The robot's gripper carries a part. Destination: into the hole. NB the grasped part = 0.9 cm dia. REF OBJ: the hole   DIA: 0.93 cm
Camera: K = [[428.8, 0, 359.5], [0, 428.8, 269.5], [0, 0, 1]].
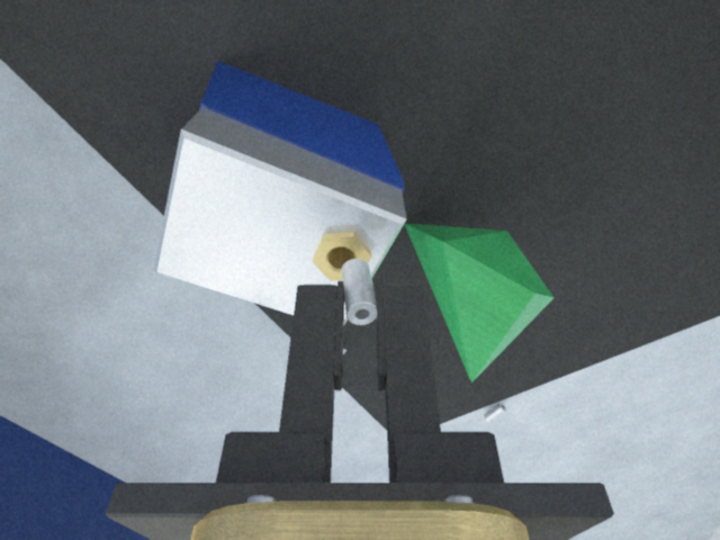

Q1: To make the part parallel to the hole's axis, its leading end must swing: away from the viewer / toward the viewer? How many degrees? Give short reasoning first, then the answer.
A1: If it were straight, the part would be seen about 37° from end-on
It's seen about 39° from end-on
Its back end leans 39 - 37 = 2° away from the viewer, so its leading end points toward the viewer
=> 2 degrees away
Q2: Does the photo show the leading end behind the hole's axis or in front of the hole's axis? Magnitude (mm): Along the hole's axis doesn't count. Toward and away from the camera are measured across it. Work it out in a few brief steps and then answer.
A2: Leading end at (355, 270), hole at (341, 259)
Gap along the axis ≈ 8.4 mm
Pushed straight in, it lands at (355, 254)
Its miss has a component of 5.3 px toward the viewer
Scale that way ≈ 2.44 px/mm
Offset = 5.3 / 2.44 = 2.2 mm
=> 2.2 mm in front
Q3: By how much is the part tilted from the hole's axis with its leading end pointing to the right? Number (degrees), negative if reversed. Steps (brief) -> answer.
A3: Leading end at (355, 270)
10 mm back along its center line: (358, 291)
If it were straight, that would be at (355, 290)
The difference has a component of 3.6 px to the right
At about 3.35 px/mm, that's 3.6 / 3.35 = 1.1 mm
Its back end leans asin(1.1 / 10) = 6° that way, so its leading end points to the left
=> -6
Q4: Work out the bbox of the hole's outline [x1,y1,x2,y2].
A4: [327, 248, 355, 270]
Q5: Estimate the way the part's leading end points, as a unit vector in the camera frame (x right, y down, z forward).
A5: [-0.10, -0.63, 0.77]
